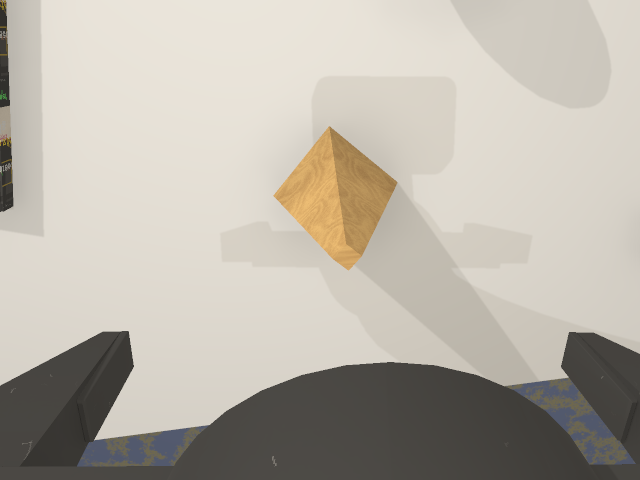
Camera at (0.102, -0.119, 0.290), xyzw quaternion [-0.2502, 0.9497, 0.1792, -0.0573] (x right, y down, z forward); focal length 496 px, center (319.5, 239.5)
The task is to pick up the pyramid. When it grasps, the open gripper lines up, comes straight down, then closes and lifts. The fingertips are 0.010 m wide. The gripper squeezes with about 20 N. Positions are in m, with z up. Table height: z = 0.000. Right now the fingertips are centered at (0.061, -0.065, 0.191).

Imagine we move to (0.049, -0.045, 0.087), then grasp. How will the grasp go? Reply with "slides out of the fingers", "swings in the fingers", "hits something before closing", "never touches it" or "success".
slides out of the fingers

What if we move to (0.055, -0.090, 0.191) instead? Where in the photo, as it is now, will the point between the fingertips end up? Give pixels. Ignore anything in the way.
(430, 278)

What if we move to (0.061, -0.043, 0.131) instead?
(306, 299)

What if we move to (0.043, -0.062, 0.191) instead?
(406, 387)
